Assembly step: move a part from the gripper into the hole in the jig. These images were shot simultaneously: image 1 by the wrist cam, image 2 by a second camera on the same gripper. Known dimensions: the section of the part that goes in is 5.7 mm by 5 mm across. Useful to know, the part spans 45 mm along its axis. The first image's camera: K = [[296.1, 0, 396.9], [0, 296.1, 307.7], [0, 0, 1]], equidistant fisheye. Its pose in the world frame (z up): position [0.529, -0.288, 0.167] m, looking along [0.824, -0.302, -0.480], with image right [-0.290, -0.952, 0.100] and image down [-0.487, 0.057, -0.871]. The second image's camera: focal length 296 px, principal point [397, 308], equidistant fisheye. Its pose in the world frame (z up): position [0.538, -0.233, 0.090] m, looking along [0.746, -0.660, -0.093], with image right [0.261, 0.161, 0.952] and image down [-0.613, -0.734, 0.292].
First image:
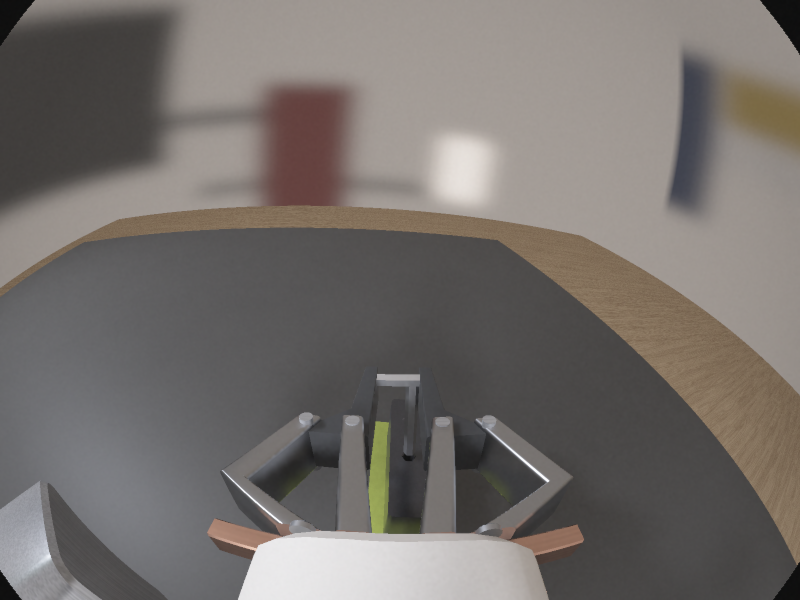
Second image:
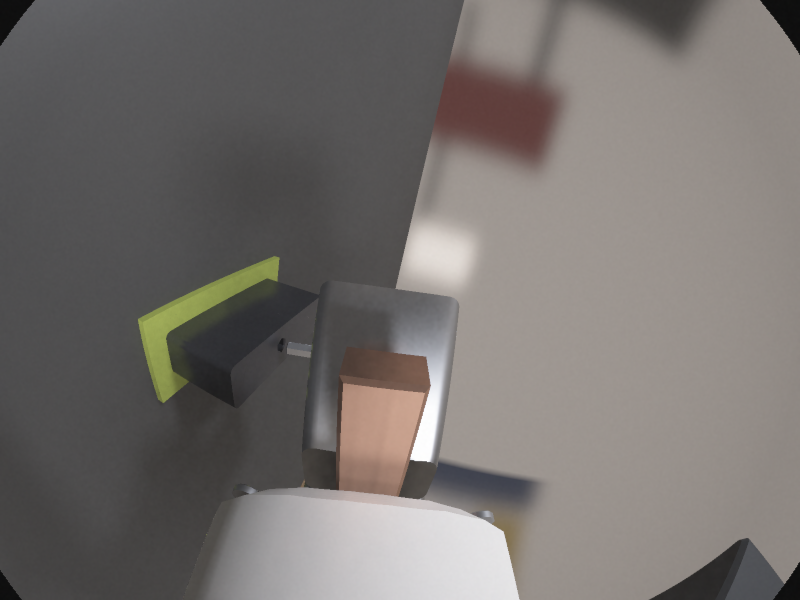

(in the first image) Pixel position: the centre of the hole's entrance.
[408, 455]
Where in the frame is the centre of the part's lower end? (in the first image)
[409, 452]
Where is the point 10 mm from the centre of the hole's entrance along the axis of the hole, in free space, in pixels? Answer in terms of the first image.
[411, 445]
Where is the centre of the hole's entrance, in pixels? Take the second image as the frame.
[281, 345]
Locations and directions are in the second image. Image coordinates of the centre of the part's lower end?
[288, 347]
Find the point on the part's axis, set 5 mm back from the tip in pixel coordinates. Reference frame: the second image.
[299, 349]
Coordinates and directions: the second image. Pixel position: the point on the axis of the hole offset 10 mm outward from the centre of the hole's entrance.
[301, 353]
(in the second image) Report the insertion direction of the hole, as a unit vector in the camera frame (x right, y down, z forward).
[-0.95, -0.29, 0.09]
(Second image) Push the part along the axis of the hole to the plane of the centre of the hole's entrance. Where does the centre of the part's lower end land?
[281, 345]
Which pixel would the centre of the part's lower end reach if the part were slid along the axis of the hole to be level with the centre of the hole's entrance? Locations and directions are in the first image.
[408, 455]
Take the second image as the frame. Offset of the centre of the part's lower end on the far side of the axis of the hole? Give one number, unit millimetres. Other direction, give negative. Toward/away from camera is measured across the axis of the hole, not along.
-0.1
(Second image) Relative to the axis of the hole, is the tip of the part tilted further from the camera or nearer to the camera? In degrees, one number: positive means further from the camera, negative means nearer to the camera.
-6.2
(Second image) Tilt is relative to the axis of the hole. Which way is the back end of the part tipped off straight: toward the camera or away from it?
The back end is tipped away from the camera.
